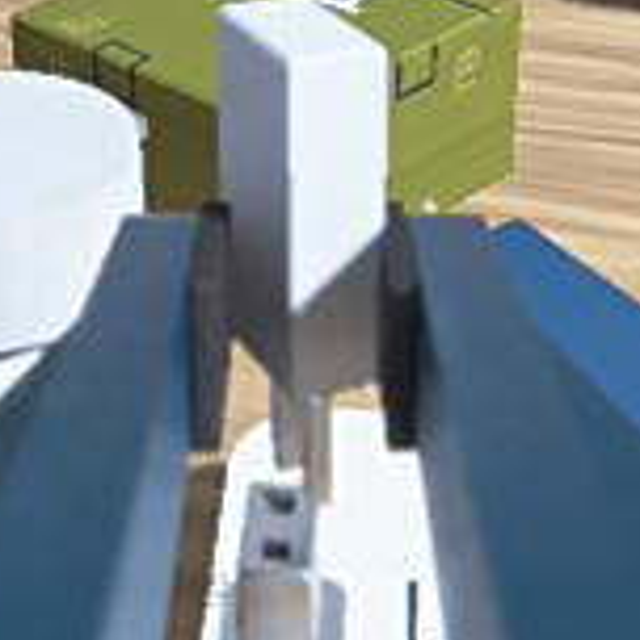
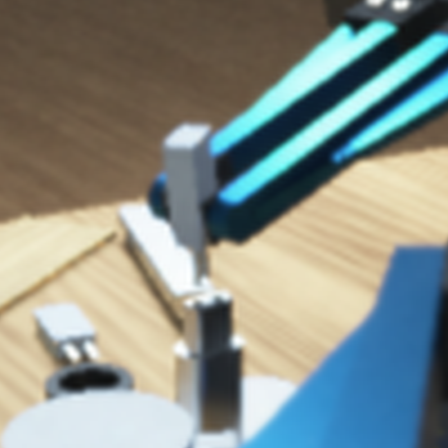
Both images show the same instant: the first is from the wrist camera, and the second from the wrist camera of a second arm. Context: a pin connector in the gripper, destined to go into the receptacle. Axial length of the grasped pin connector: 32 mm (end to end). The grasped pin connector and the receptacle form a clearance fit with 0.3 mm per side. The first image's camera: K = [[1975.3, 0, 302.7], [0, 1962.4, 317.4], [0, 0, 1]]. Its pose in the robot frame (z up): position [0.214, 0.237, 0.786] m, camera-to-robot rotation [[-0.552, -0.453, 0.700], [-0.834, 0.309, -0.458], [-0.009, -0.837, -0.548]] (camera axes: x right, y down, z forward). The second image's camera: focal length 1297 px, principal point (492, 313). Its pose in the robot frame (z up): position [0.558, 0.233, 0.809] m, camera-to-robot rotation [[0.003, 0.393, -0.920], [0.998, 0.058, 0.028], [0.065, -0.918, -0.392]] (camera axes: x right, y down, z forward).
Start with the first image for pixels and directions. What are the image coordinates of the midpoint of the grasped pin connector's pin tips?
(301, 483)

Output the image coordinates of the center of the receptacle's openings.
(278, 524)

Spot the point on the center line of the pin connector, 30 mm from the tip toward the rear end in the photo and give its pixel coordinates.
(298, 63)

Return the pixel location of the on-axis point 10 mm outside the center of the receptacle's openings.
(275, 406)

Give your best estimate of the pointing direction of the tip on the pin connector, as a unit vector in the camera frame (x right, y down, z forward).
[0.00, 0.89, 0.46]

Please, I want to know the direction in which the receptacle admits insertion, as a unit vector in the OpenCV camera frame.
[0.01, 0.84, 0.55]

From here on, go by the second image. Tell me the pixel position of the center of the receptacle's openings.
(208, 299)

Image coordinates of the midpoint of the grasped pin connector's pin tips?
(202, 281)

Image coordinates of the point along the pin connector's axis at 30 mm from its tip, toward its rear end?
(188, 147)

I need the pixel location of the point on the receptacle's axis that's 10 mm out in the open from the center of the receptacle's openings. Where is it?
(207, 255)

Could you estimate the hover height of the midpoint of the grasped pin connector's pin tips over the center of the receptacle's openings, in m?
0.0037 m

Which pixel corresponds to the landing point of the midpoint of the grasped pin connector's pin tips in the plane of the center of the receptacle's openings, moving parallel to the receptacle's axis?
(203, 297)

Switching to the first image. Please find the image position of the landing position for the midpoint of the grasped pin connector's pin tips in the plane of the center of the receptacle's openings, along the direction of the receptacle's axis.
(301, 525)

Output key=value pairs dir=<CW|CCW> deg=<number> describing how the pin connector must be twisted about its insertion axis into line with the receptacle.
dir=CW deg=28.3

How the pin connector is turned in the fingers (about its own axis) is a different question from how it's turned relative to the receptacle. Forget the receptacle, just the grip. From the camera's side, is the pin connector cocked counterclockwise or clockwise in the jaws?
counterclockwise

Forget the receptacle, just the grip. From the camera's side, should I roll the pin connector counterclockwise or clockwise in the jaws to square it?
clockwise

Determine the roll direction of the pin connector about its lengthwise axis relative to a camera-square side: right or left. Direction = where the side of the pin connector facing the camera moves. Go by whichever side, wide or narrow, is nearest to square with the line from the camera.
right

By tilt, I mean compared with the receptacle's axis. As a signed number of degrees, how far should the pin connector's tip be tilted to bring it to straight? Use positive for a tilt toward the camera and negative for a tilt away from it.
-5.8°

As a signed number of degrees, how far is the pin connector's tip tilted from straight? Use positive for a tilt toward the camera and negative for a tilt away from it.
+5.8°
